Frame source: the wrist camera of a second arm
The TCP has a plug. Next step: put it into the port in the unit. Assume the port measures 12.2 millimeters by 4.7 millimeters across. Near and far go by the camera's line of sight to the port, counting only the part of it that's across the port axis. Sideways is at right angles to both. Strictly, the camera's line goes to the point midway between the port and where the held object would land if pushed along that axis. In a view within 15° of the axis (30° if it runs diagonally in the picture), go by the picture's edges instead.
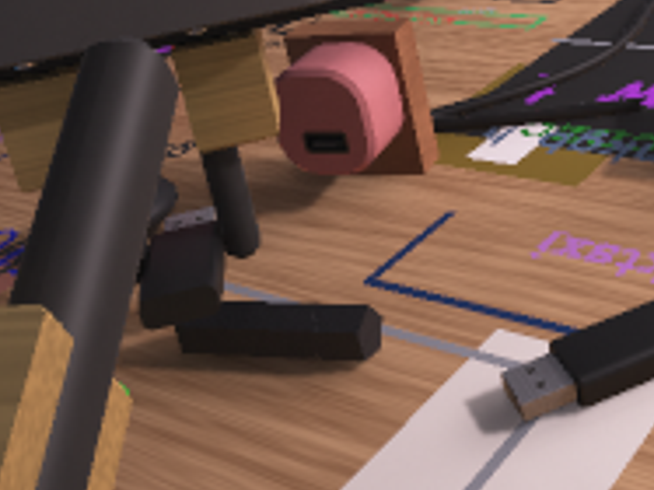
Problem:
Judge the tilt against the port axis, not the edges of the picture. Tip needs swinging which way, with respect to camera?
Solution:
Toward the camera.
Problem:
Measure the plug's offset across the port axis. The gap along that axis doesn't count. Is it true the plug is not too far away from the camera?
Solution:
No
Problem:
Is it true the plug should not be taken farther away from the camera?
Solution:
Yes
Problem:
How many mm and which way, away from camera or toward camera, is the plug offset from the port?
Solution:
12.6 mm away from the camera.
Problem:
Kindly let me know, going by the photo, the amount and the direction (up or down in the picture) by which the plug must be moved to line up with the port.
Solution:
Down, 9.6 mm
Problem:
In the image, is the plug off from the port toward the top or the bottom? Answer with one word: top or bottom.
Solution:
top
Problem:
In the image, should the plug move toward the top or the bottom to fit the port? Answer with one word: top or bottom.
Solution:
bottom
